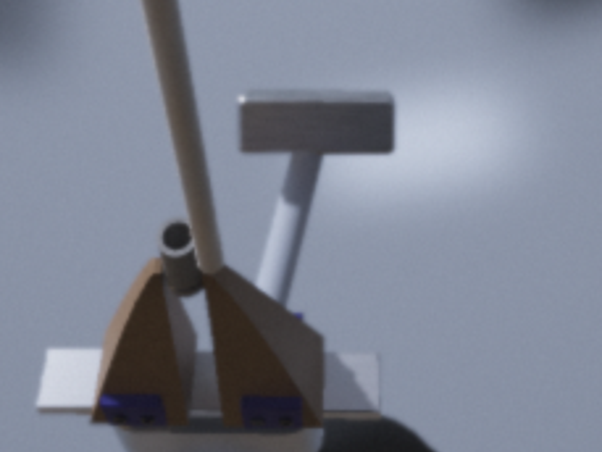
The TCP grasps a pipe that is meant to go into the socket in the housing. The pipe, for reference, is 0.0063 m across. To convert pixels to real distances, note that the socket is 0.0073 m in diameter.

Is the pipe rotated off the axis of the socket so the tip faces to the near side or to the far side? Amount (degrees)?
0 deg
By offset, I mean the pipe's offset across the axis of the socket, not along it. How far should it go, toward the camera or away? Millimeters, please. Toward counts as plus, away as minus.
-9 mm
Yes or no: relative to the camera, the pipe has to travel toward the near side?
No
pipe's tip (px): [211, 261]
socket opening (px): [177, 236]
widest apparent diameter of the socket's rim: 31 px
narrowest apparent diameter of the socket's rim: 27 px
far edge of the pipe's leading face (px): [208, 248]
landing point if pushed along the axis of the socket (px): [211, 264]
